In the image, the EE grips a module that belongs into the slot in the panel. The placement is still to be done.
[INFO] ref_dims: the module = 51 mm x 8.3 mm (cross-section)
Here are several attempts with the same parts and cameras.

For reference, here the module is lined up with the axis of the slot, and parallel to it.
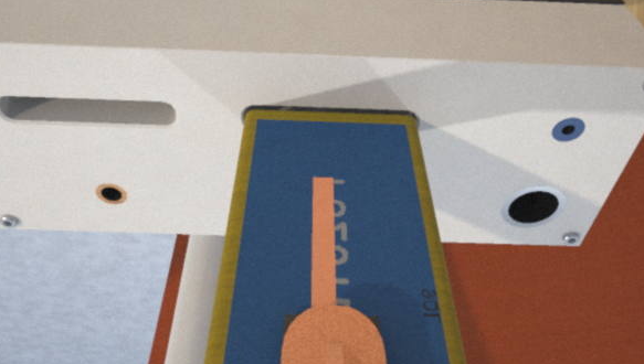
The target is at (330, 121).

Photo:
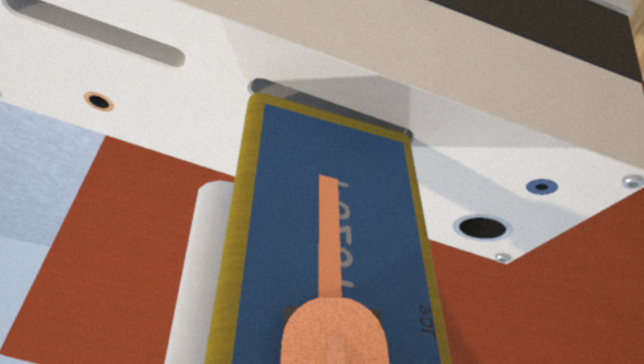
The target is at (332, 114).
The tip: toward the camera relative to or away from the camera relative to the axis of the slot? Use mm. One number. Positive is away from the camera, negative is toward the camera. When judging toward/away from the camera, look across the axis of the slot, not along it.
0.0

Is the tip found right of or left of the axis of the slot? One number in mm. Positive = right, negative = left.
0.1
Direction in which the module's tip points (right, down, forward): [0.00, -0.64, 0.77]
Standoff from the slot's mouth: 3.2 mm

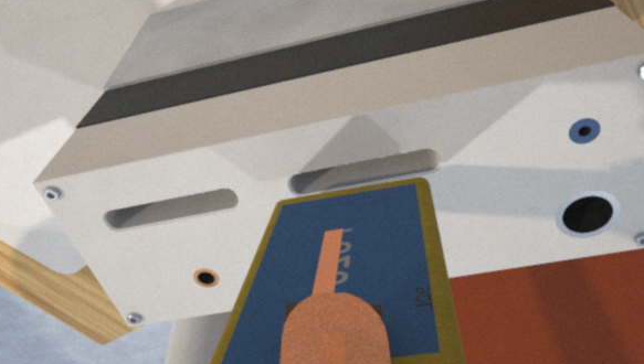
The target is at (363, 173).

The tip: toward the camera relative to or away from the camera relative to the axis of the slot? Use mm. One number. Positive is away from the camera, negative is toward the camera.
1.3

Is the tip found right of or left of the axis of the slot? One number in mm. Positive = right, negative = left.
-4.1
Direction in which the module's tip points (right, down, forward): [0.11, -0.30, 0.95]
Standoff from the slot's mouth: 12.0 mm

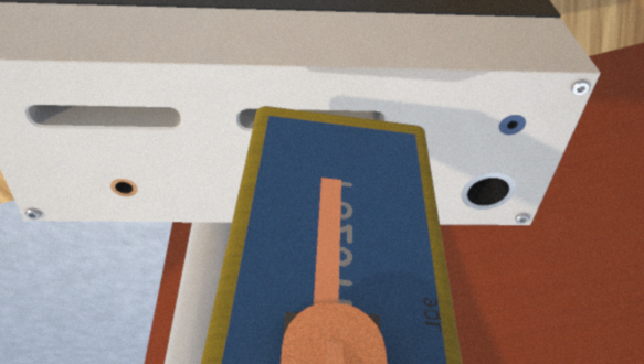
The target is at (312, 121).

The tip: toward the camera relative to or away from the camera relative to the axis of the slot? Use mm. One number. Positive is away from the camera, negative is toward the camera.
-17.7

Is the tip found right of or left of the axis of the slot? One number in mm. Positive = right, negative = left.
9.1
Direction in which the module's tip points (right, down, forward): [0.05, -0.63, 0.77]
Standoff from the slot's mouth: 23.2 mm

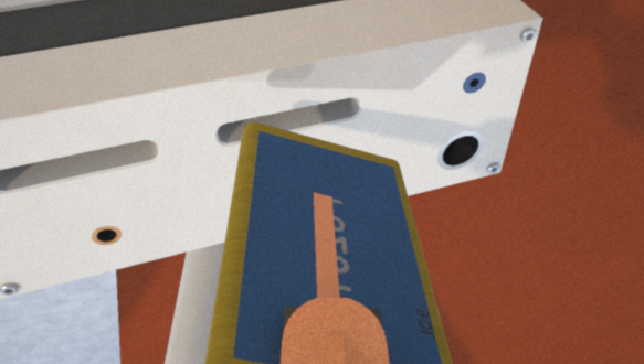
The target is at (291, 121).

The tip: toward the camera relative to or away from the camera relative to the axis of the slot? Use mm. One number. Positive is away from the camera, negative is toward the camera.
-6.1

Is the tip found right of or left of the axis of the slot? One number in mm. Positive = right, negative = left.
5.6
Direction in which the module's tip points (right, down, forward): [-0.03, -0.52, 0.85]
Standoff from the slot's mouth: 25.4 mm

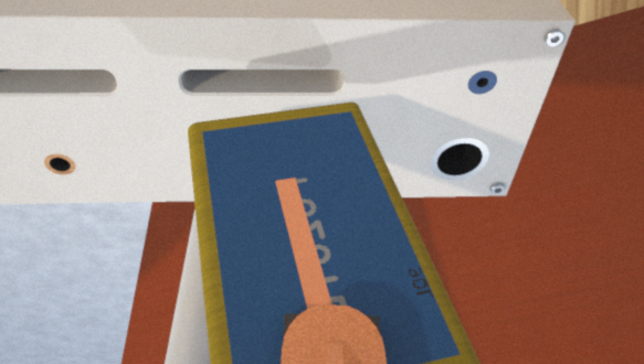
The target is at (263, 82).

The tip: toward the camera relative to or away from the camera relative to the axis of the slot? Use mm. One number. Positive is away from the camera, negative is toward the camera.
0.0

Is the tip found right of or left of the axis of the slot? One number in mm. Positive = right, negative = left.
4.0
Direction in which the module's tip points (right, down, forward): [-0.24, -0.64, 0.73]
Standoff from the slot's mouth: 19.0 mm

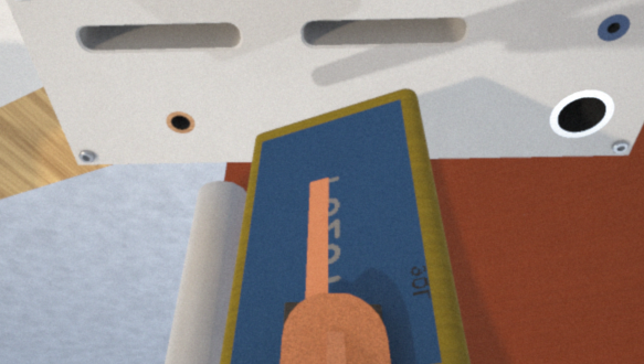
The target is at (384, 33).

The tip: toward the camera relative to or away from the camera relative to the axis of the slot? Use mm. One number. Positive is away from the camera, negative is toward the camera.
12.3

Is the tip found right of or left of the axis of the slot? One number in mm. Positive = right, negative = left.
-18.0
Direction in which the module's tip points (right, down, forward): [0.02, -0.64, 0.76]
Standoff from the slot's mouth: 26.2 mm

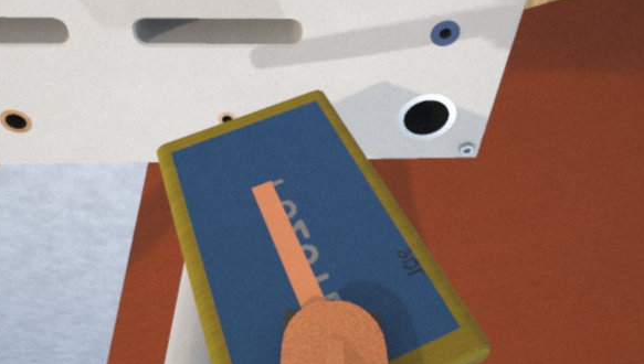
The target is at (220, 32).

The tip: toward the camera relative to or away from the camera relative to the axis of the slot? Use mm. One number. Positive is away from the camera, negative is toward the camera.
12.3

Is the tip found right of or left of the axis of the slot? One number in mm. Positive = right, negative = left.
9.6
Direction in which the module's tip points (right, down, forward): [-0.38, -0.61, 0.69]
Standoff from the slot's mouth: 28.9 mm
